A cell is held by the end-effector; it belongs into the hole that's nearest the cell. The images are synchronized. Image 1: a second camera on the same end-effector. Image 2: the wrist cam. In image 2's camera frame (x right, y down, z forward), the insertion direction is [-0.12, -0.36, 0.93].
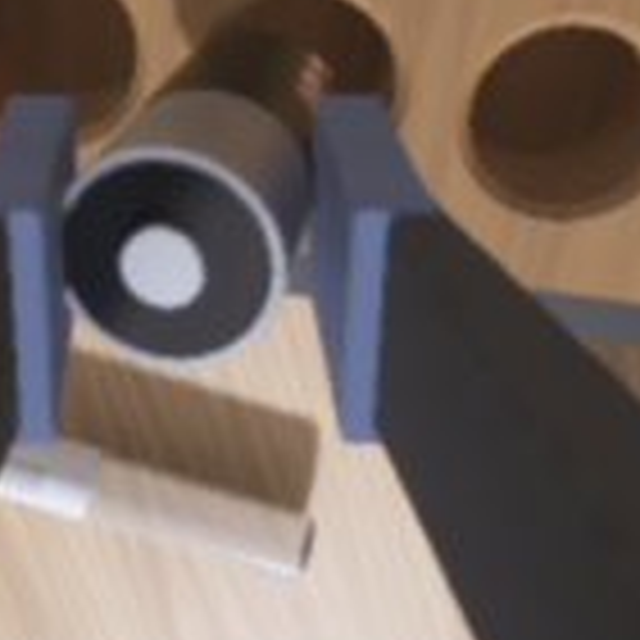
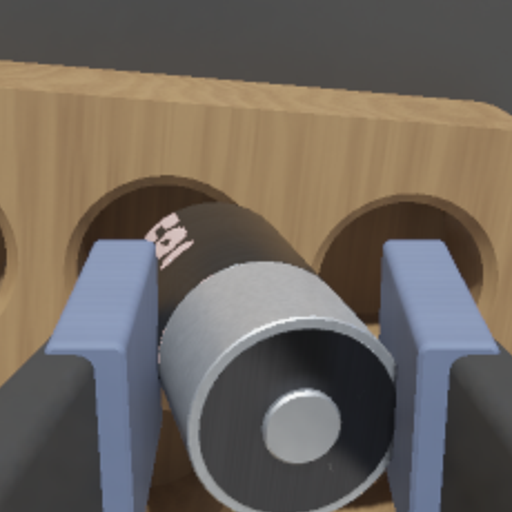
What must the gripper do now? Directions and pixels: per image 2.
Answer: Swing the cell's back end 7° to the left, pivoting on its tip. Move the cell 6.8 mm to the left. Then slide it straight in.
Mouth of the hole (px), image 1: [302, 85]
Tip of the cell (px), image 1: [253, 115]
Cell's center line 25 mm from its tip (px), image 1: [216, 178]
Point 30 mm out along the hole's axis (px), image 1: [296, 154]
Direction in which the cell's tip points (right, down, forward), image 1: [0.24, -0.36, 0.90]
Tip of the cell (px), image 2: [211, 282]
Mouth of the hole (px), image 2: [165, 273]
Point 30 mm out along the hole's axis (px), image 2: [173, 343]
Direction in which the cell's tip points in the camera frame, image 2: [-0.24, -0.35, 0.90]
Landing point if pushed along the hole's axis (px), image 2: [206, 262]
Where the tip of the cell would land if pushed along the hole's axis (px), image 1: [257, 94]
